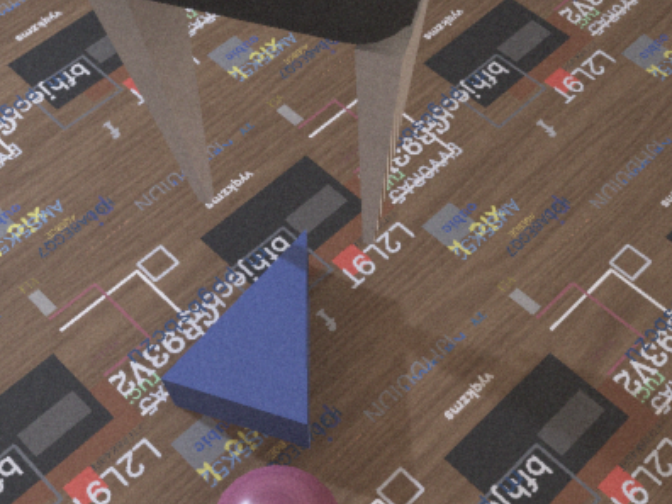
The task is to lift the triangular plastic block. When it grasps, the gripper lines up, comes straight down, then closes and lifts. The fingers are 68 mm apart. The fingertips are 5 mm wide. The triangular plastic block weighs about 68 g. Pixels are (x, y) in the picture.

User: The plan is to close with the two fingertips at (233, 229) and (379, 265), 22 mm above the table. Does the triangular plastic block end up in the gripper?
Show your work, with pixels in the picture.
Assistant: Way in: clear.
The fingers overlap it by 6 mm from their tips.
Width at the pads: 5 mm
Once gripped, the pads press on it about 20° from head-on.
Weight: about 68 g
Center of mass: (262, 355), 52 mm horizontally from the middle of where it's gripped
The pads can hold that.
Answer: Yes.
